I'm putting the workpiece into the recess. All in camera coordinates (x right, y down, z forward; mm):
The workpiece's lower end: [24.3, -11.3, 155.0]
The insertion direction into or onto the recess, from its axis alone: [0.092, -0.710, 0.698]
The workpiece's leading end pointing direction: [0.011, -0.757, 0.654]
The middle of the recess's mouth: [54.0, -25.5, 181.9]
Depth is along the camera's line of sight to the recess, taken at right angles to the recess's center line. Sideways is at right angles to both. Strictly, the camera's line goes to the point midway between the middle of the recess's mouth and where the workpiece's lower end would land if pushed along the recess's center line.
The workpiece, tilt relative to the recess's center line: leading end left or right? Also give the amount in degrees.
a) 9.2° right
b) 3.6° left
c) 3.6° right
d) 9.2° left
b
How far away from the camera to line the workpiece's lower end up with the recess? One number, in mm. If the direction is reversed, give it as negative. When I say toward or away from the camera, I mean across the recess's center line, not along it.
15
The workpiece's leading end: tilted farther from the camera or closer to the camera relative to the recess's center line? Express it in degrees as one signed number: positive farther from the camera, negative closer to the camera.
-4.7
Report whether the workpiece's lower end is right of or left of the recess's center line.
left
